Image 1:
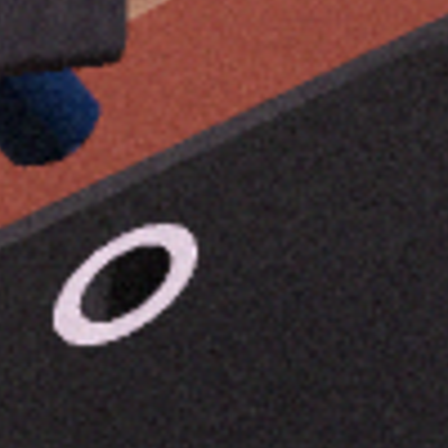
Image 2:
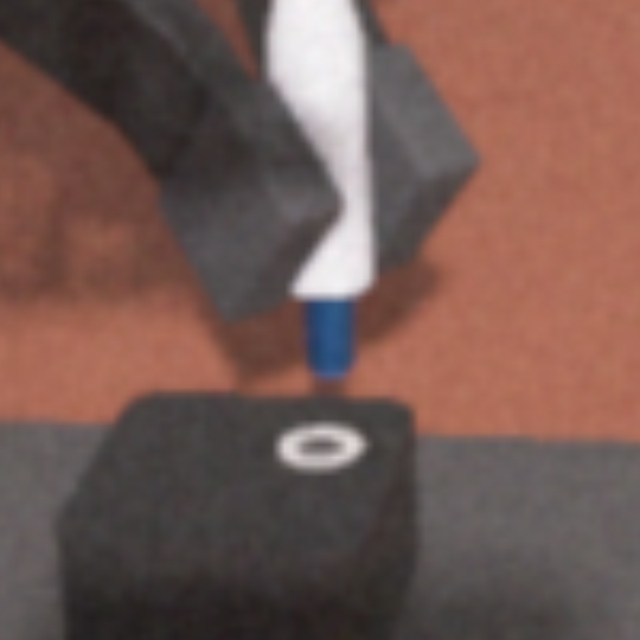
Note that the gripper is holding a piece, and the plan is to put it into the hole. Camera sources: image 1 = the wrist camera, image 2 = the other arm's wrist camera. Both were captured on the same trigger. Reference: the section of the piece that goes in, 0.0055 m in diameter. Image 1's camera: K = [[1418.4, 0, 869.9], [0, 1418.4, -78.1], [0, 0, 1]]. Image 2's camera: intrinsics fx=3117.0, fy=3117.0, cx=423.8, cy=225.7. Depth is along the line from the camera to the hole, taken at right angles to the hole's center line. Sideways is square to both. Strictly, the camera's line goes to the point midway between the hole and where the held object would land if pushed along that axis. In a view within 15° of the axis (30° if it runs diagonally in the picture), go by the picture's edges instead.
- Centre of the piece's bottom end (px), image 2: (332, 371)
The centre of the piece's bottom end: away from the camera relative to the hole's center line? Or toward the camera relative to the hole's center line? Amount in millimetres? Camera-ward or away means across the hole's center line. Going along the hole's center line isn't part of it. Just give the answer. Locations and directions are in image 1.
Away, 1.4 mm
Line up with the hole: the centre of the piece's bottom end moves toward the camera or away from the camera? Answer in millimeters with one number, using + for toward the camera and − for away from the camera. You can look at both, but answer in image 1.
1.4
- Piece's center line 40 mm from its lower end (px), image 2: (313, 20)
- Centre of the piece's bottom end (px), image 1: (62, 140)
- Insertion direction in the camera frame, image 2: [0.04, 0.93, 0.37]
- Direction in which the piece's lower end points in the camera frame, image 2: [0.04, 0.93, 0.37]
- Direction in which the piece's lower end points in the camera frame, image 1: [0.23, 0.76, 0.61]
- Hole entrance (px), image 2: (320, 447)
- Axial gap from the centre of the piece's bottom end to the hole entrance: 10.0 mm
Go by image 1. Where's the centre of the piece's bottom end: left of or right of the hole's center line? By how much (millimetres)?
Right, 2.5 mm
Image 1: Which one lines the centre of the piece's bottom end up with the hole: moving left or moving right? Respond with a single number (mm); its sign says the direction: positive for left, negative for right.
2.5
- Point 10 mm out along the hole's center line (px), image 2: (315, 364)
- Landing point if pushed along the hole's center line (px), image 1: (153, 245)
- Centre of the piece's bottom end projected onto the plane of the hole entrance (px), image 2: (336, 454)
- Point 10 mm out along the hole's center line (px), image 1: (31, 178)
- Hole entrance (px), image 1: (126, 282)
